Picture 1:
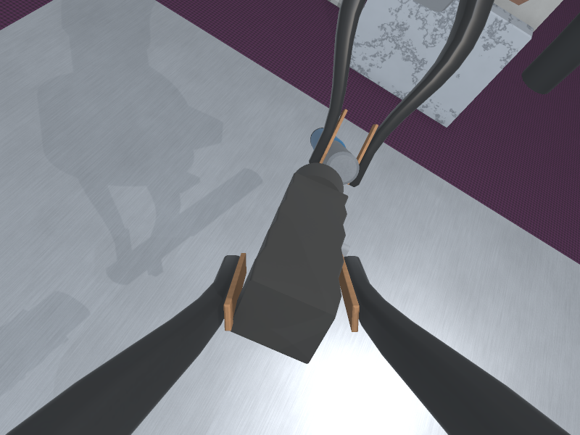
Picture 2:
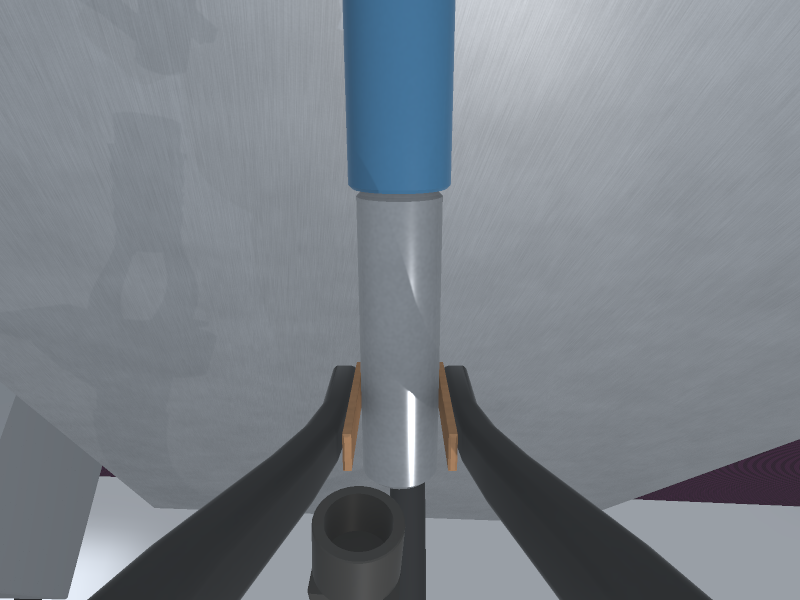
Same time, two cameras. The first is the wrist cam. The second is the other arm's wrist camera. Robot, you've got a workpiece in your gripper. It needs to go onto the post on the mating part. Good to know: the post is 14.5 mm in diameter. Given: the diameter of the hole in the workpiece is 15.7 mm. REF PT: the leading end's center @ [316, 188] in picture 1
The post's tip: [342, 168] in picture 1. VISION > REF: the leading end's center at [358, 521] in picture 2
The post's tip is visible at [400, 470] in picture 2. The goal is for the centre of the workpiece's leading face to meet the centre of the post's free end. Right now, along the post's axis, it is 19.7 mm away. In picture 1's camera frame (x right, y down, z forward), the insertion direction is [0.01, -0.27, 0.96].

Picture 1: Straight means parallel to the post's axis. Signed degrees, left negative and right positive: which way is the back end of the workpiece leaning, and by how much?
-8°

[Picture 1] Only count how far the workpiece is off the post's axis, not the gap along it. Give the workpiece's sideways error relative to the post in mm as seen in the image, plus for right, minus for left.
-12 mm

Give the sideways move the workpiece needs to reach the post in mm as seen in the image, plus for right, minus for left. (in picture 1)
+12 mm

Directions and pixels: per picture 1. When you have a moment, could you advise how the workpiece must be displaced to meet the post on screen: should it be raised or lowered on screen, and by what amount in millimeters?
Raised, 4 mm

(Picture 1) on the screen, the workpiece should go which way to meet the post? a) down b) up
b

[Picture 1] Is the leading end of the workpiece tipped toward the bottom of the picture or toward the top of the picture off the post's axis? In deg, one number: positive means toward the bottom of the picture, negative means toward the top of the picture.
-8

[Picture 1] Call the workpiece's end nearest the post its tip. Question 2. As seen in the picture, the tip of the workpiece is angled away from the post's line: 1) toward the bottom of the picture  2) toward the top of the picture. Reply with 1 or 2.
2

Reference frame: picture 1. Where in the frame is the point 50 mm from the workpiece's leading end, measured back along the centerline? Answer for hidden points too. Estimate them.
[300, 250]

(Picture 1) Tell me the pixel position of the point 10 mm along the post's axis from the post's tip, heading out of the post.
[345, 172]

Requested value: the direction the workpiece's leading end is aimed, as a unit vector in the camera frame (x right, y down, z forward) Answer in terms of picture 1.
[0.15, -0.41, 0.90]

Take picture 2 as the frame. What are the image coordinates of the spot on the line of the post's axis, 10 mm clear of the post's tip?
[400, 512]

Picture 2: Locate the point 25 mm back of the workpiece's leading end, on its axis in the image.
[355, 590]

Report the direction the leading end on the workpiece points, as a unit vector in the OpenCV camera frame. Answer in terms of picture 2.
[0.07, -0.87, -0.49]

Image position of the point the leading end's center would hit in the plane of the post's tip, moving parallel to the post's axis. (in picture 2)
[356, 444]

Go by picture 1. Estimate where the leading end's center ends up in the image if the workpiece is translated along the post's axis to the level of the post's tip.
[314, 179]

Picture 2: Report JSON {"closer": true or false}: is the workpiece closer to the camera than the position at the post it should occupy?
{"closer": false}

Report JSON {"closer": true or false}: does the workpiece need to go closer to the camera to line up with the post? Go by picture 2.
{"closer": true}

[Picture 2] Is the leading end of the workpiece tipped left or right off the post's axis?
Right

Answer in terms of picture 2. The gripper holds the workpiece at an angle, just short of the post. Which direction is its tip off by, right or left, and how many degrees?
Right, 3 degrees
